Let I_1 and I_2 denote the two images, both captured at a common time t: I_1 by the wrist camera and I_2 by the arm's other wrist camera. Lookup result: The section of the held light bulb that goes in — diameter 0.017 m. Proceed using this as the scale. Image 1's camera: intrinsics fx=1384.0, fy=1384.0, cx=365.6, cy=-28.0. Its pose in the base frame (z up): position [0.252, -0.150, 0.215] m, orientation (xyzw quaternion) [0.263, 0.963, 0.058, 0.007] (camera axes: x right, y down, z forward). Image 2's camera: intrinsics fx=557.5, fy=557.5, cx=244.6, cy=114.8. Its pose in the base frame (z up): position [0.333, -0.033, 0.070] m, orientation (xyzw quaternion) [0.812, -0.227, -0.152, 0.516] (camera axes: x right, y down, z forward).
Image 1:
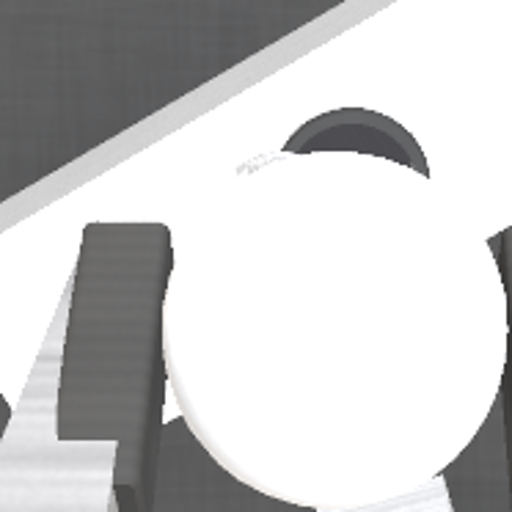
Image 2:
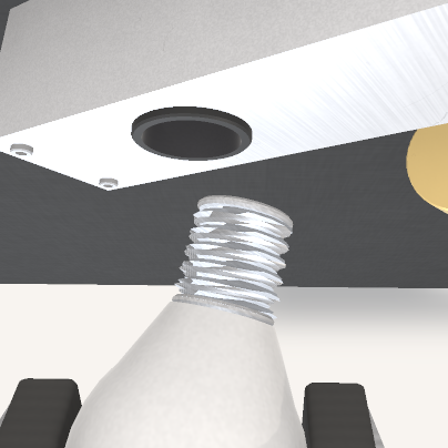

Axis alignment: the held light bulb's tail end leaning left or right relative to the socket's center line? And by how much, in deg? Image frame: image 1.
Right, 12°
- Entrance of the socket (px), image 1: (351, 187)
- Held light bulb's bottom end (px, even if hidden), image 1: (274, 214)
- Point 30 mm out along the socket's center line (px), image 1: (353, 259)
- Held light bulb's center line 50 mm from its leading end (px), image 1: (362, 374)
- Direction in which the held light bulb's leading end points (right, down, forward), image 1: [-0.22, -0.12, 0.97]
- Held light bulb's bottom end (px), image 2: (245, 211)
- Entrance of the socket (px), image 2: (191, 140)
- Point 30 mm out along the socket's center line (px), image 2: (181, 319)
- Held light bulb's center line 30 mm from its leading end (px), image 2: (200, 407)
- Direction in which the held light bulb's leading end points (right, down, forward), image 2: [0.22, -0.88, 0.41]
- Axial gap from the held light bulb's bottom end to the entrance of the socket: 12.8 mm
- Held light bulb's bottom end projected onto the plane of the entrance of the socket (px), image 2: (246, 141)
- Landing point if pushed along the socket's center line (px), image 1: (279, 187)
